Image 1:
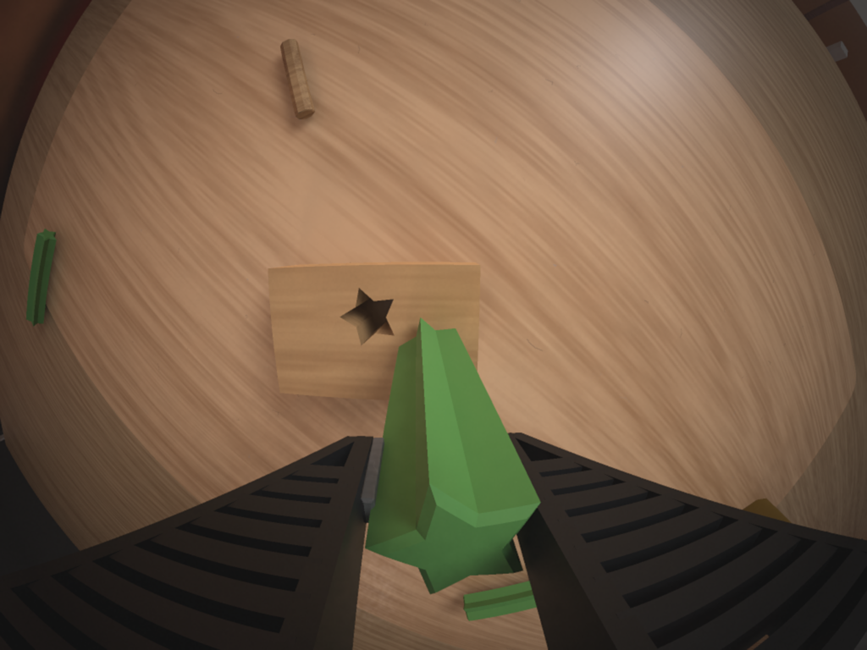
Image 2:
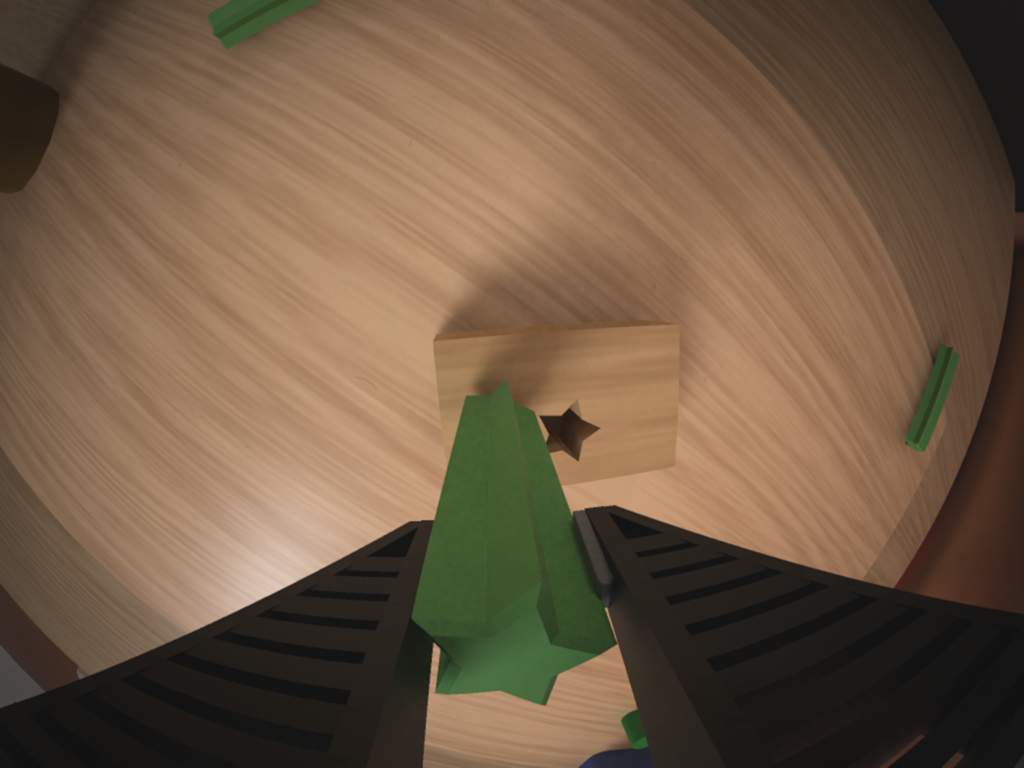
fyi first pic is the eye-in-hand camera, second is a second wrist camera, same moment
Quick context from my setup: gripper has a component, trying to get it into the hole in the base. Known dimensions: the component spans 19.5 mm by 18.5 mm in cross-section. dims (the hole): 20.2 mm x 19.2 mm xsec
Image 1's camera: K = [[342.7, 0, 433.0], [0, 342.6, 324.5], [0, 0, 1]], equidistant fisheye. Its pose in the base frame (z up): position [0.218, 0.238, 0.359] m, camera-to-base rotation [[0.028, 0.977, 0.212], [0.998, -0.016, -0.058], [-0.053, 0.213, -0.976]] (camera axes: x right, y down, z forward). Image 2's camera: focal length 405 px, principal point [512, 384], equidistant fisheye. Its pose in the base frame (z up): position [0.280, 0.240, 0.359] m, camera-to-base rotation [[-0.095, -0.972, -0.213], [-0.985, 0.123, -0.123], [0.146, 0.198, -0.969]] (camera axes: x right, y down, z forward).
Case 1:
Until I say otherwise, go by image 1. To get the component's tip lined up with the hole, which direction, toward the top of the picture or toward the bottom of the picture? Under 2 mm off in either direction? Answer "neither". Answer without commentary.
Up
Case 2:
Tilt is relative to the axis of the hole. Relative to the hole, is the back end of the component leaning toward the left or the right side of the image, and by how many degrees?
Toward the right side, 6 degrees
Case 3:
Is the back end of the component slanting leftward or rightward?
It slants rightward.
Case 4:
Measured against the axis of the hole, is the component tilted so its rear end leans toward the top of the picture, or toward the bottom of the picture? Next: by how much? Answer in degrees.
0°
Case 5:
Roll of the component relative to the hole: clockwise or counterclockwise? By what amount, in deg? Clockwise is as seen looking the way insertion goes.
0°
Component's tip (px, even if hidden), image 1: [430, 345]
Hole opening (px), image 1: [369, 317]
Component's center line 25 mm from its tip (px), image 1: [433, 371]
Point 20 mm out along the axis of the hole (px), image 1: [352, 330]
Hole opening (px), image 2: [567, 432]
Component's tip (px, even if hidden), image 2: [497, 413]
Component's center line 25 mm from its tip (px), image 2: [499, 444]
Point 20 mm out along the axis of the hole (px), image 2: [589, 456]
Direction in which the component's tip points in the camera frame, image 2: [-0.05, -0.21, 0.98]
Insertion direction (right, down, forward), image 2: [-0.15, -0.20, 0.97]
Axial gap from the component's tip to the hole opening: 2.0 mm
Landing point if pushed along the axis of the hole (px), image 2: [496, 411]
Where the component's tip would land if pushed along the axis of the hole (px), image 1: [430, 343]
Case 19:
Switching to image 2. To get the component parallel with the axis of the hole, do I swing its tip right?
No
